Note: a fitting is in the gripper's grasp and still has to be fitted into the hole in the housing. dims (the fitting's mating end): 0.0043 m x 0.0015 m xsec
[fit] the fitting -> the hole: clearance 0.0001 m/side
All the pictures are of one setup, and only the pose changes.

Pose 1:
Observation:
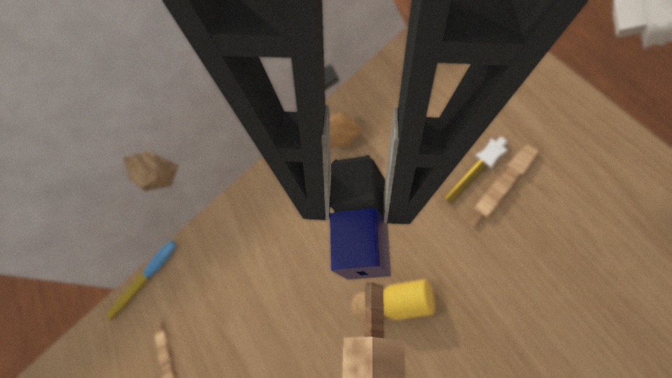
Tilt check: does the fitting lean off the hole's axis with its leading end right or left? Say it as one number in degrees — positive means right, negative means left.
3
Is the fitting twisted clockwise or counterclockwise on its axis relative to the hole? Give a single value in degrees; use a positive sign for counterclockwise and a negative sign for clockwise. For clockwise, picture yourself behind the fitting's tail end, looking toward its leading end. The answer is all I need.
22

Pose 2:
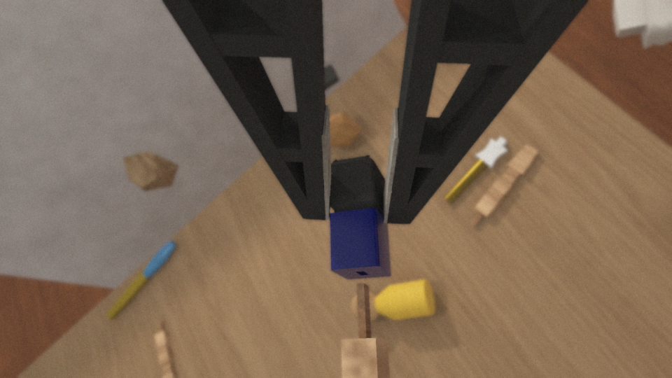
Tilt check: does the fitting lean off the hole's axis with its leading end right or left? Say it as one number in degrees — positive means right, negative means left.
0
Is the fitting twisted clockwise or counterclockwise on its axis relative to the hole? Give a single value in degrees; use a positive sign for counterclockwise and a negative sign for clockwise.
0

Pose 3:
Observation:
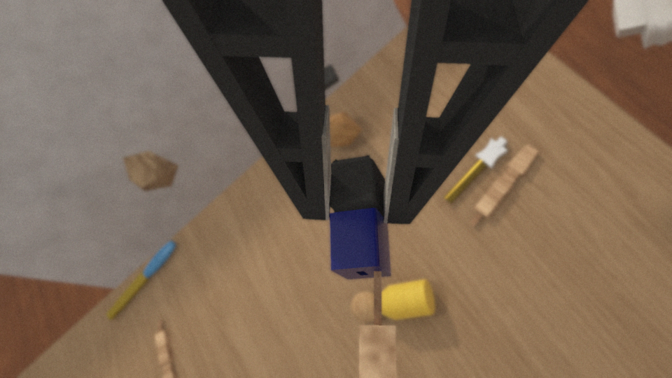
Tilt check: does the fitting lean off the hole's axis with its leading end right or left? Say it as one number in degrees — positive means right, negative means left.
3
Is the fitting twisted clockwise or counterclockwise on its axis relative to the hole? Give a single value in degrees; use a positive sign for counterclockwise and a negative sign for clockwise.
-12

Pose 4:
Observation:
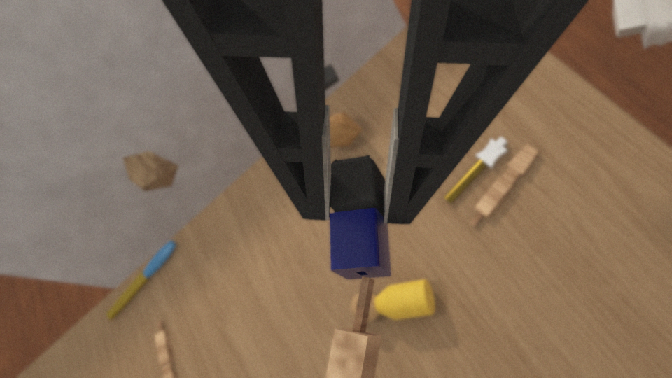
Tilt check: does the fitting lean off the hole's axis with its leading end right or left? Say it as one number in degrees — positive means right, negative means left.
13
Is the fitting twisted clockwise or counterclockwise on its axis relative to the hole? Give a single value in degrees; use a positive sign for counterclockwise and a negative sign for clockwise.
1

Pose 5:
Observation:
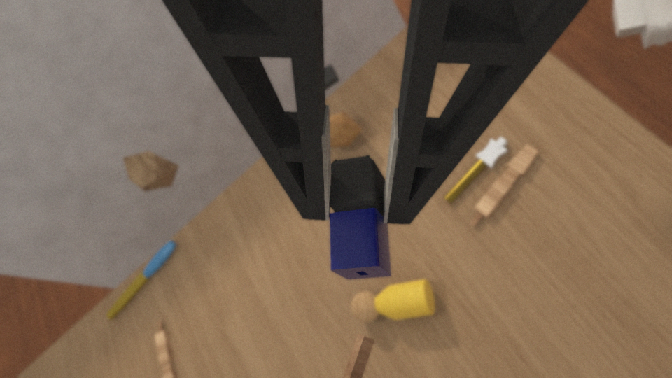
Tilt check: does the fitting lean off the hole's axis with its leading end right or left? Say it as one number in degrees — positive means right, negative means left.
22
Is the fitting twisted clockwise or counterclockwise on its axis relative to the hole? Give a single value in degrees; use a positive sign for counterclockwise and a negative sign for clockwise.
17

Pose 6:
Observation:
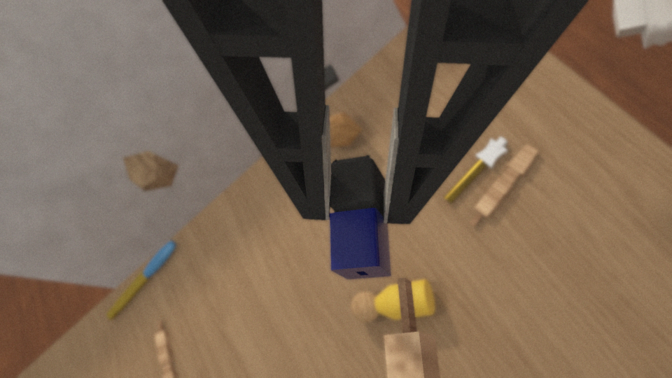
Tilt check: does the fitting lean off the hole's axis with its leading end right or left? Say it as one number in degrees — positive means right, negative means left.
-2
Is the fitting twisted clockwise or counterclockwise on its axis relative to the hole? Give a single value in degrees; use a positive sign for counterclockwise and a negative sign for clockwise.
8

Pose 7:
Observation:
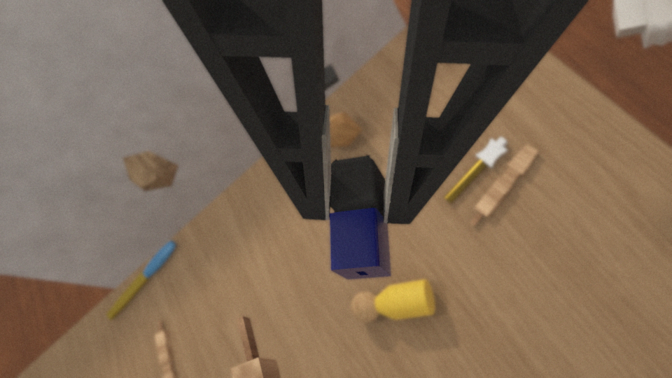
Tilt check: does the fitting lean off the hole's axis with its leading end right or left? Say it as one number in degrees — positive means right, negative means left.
-16
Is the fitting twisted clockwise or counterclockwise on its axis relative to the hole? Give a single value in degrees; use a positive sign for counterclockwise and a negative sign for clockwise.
-4

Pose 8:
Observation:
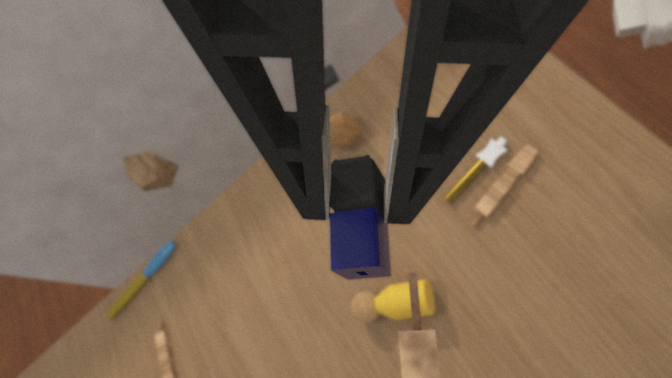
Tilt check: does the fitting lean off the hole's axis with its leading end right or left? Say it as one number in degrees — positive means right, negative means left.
-1
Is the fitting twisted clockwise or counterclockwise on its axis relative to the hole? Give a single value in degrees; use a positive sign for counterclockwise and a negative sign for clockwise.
-6
